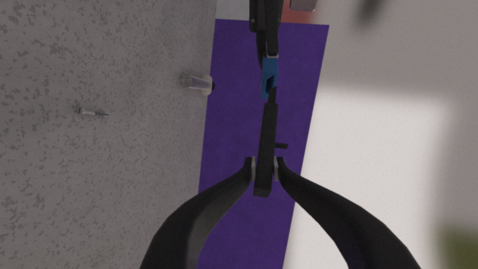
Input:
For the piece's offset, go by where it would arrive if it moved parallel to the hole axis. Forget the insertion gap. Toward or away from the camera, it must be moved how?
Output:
Away from the camera
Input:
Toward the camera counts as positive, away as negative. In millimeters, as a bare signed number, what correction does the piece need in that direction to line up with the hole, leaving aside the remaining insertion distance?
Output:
-6.2
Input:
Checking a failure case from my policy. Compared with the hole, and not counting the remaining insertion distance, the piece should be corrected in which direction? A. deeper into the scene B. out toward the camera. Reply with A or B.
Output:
A
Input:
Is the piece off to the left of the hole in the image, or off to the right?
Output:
It's off to the right.
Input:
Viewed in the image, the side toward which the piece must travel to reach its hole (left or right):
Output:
Left
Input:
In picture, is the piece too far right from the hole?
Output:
Yes
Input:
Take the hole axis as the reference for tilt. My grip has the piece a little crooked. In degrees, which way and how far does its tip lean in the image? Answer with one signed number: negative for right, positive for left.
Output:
-7°
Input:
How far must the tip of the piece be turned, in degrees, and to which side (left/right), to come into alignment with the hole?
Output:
7 degrees, left
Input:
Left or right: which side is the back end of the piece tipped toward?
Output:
Left
